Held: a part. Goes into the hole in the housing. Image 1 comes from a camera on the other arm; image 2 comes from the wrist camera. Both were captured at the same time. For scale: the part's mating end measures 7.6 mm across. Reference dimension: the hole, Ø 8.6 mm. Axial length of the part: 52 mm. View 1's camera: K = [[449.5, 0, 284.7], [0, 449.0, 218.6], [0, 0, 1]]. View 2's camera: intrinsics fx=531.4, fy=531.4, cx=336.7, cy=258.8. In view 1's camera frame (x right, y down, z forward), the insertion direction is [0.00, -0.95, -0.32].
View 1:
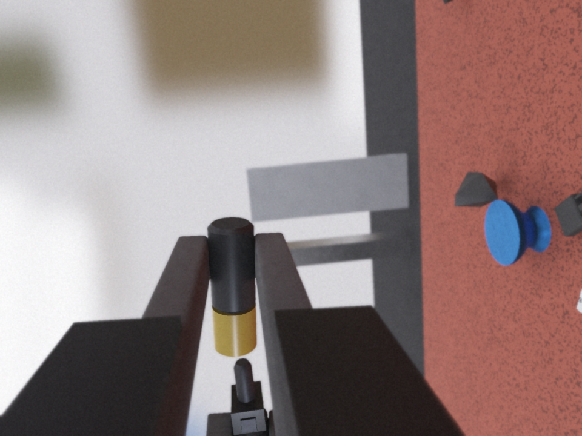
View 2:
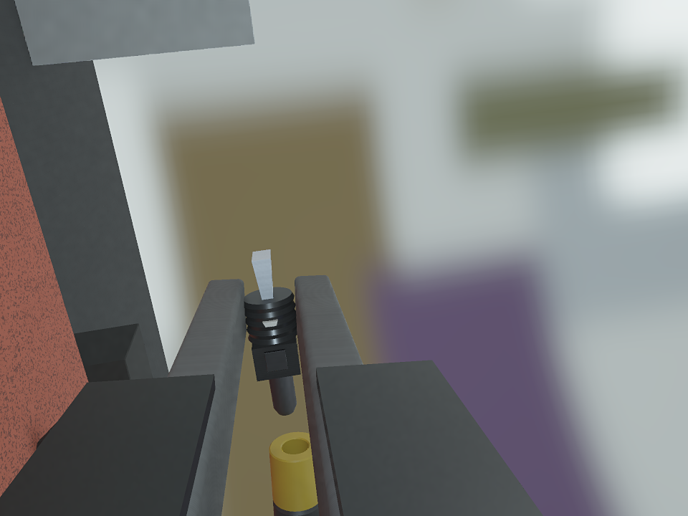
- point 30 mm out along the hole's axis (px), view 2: (289, 358)
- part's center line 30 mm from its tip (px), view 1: (250, 422)
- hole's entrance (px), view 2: (295, 445)
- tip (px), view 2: (286, 411)
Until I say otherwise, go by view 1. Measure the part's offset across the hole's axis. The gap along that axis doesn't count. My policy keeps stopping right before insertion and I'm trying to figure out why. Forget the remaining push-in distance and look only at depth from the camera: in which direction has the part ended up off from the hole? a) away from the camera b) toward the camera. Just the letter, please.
a
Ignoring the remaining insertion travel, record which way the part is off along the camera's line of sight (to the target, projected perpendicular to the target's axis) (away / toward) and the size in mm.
Away, 3.5 mm
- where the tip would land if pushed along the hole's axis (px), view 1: (241, 339)
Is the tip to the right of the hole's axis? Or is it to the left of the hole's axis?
right
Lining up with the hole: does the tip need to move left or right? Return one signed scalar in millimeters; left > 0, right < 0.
2.2
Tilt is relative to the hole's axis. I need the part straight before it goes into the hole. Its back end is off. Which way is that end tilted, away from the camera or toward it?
Toward the camera.
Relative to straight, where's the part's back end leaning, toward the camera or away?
It's leaning toward the camera.
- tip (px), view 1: (241, 361)
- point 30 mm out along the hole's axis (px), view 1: (238, 407)
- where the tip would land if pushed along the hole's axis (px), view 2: (288, 440)
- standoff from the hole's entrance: 10.5 mm
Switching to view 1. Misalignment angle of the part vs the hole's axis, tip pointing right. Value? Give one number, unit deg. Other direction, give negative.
-4.7
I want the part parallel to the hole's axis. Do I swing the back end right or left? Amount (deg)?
left, 4.7°
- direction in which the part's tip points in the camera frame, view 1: [-0.09, -0.95, -0.29]
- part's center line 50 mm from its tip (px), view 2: (262, 262)
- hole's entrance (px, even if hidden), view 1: (235, 344)
